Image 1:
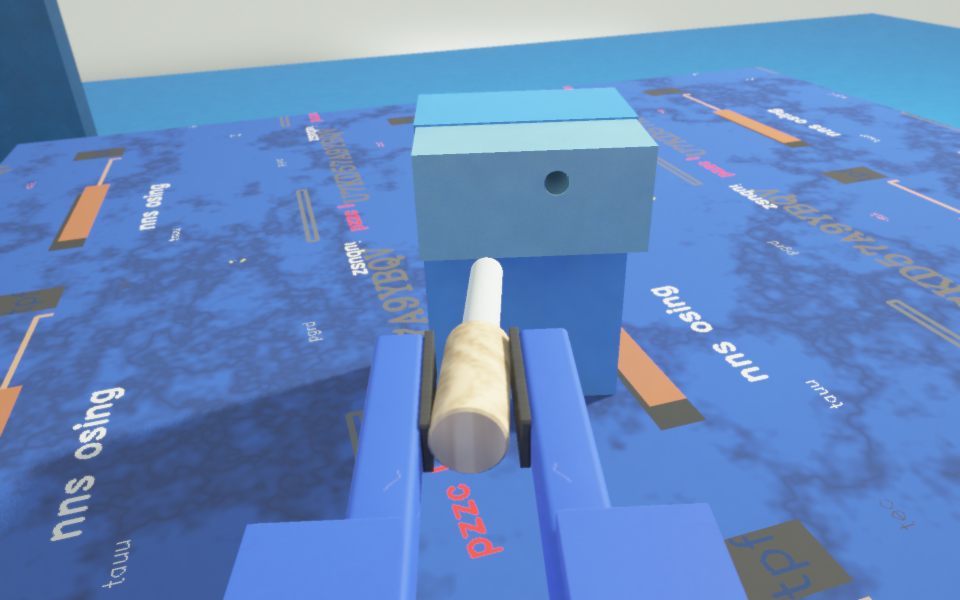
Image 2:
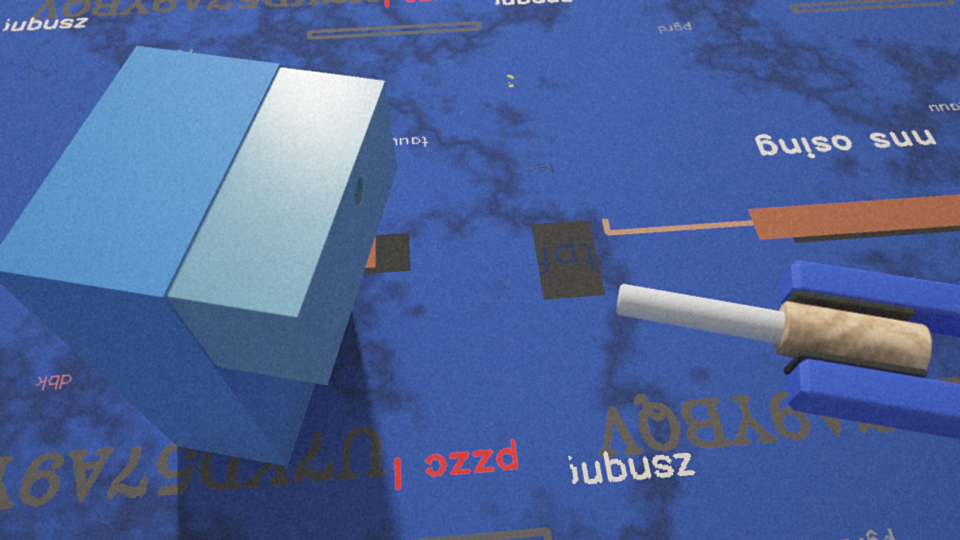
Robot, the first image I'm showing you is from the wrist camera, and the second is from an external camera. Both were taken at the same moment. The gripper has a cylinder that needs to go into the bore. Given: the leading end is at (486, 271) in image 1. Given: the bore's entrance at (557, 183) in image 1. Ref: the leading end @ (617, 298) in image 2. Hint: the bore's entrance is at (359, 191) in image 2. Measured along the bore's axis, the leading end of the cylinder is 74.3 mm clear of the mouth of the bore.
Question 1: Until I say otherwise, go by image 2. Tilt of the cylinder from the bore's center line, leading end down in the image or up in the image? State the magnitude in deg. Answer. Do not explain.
Up, 1°
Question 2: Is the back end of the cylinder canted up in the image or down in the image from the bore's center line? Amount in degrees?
Down, 1°
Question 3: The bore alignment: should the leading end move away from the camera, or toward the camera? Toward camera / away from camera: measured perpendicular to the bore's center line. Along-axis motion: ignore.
Away
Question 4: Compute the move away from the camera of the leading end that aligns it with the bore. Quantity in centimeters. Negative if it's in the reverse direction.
2.05
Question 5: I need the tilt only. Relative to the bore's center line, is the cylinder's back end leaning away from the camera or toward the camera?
Toward
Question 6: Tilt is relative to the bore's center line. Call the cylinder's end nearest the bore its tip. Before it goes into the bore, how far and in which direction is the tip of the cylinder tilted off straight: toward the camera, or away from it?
6° away from the camera
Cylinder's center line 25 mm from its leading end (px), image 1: (481, 317)
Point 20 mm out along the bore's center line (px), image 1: (565, 205)
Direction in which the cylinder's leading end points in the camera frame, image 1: [0.05, -0.43, 0.90]
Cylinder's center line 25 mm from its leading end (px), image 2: (722, 317)
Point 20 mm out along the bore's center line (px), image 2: (428, 201)
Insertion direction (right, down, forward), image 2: [-0.98, -0.15, 0.09]
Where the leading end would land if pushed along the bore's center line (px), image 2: (328, 255)
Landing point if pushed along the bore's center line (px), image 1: (477, 168)
